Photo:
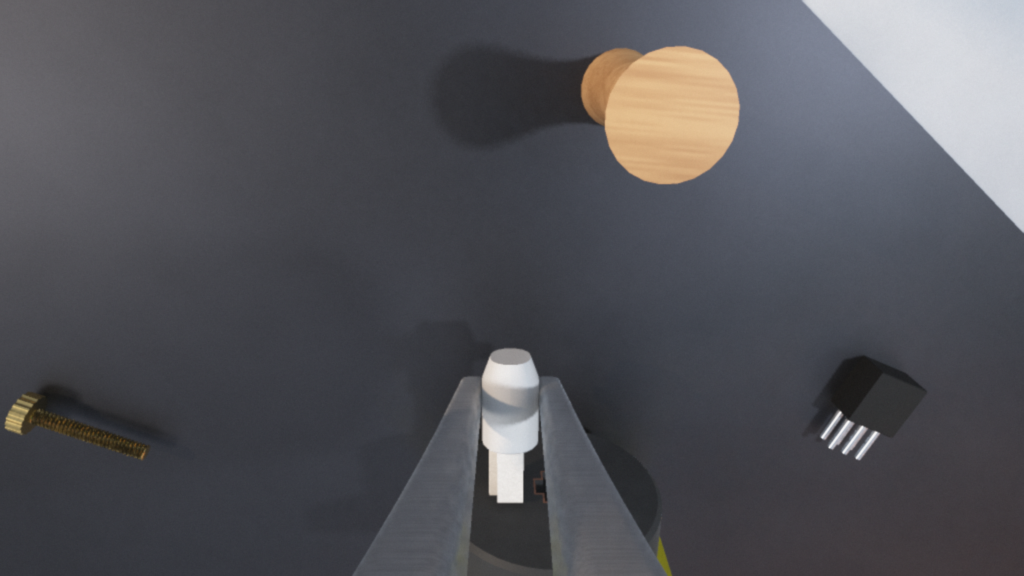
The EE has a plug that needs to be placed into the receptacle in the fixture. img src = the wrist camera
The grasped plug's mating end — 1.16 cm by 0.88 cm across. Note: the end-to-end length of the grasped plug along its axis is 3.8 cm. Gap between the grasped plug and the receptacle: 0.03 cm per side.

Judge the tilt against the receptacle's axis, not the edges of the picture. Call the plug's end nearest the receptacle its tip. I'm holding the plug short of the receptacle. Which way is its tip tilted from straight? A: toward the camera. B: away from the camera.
A

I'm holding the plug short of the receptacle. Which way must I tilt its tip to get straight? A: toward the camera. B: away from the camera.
B

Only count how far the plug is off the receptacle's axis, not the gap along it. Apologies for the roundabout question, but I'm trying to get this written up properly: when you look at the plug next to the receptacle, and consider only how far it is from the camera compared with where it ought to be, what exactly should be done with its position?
Move it farther from the camera

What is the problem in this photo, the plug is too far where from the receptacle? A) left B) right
A

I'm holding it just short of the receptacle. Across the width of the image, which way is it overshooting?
To the left.

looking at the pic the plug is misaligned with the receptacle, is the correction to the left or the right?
to the right
